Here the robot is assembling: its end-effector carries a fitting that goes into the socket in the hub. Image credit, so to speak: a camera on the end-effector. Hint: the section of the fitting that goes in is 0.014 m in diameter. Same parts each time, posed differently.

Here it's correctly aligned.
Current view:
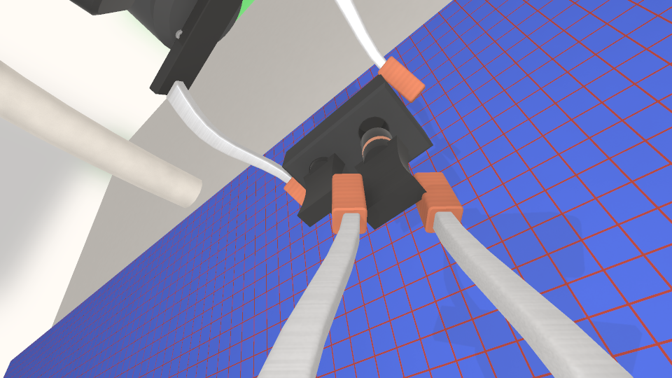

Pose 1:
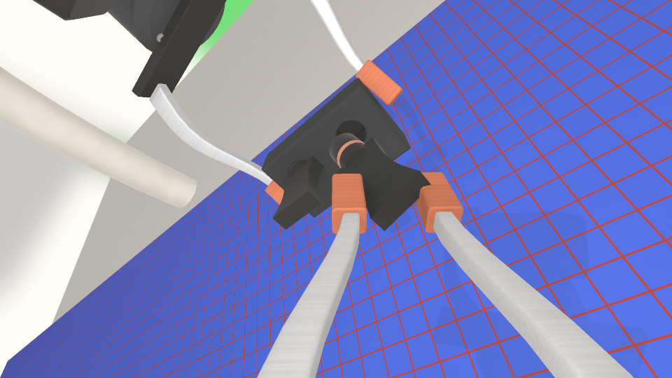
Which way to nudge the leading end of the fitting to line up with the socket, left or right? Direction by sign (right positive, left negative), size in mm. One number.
+4
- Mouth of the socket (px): [351, 135]
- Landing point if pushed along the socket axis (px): [342, 135]

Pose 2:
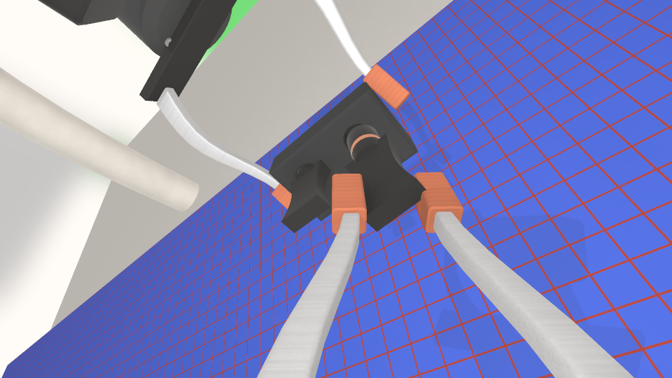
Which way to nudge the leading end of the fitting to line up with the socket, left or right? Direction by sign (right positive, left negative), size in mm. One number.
-1
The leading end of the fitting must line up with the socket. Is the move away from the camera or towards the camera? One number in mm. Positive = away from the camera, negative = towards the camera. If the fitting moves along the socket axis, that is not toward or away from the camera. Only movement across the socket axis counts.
+5
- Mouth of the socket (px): [359, 138]
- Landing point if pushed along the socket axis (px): [360, 129]
